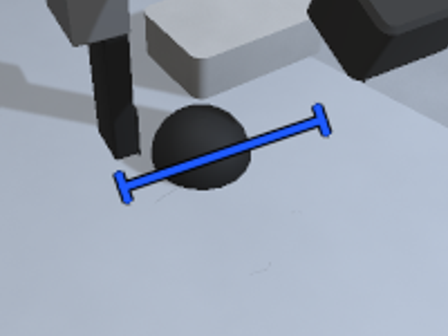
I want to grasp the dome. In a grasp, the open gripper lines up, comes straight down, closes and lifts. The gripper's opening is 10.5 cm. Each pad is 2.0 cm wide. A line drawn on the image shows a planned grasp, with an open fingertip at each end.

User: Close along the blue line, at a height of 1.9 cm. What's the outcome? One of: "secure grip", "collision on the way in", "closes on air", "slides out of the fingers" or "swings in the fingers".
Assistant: slides out of the fingers
